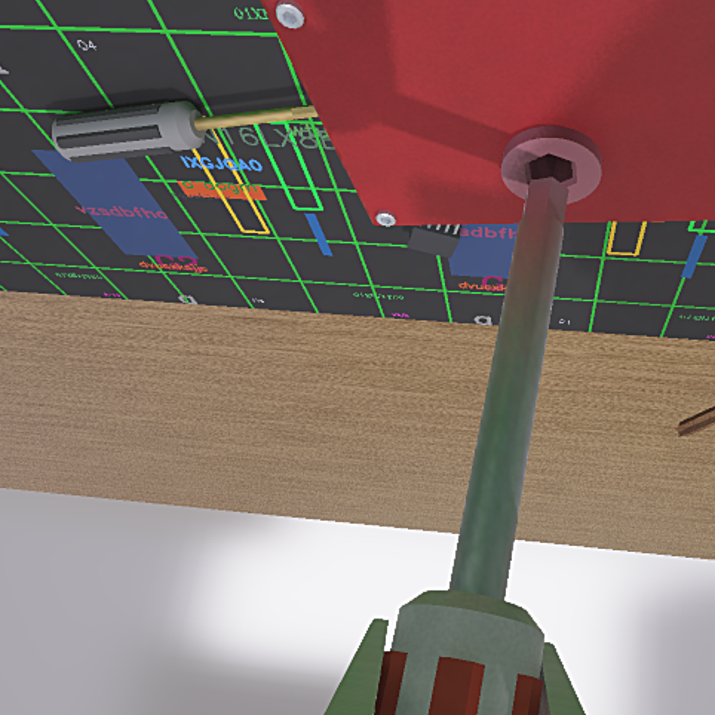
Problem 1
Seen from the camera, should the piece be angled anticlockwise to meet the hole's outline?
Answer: Yes
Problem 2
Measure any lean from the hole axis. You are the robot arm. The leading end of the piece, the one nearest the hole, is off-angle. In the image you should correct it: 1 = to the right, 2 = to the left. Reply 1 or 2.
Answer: 2
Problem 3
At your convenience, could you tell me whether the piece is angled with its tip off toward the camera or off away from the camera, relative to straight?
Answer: Away
